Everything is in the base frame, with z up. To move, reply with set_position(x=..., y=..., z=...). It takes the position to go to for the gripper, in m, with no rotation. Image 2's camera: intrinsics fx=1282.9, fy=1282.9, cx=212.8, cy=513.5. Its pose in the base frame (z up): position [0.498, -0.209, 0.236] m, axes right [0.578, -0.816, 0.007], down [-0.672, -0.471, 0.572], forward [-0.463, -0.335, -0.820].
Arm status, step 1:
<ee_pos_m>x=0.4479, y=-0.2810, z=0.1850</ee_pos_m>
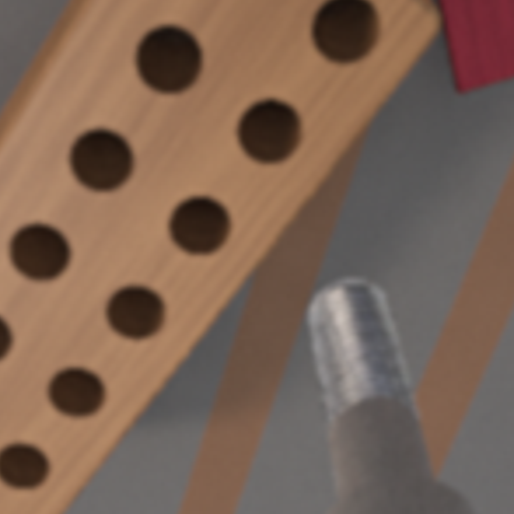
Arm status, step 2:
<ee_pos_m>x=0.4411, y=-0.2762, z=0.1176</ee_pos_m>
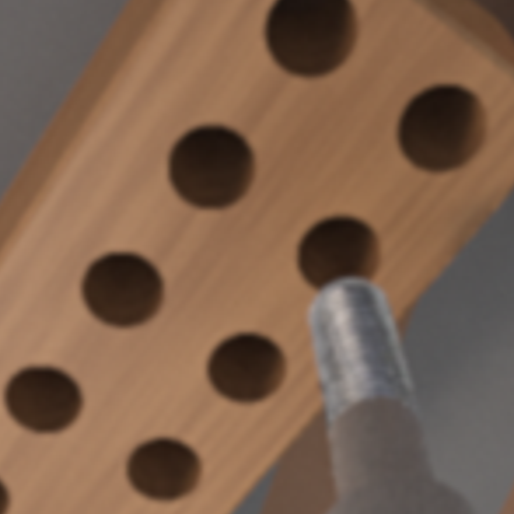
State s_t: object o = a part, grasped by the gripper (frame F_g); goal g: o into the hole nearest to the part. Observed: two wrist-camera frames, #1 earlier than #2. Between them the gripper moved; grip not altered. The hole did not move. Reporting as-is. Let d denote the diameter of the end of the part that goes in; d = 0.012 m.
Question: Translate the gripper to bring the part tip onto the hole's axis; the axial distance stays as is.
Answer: set_position(x=0.4420, y=-0.2755, z=0.1176)
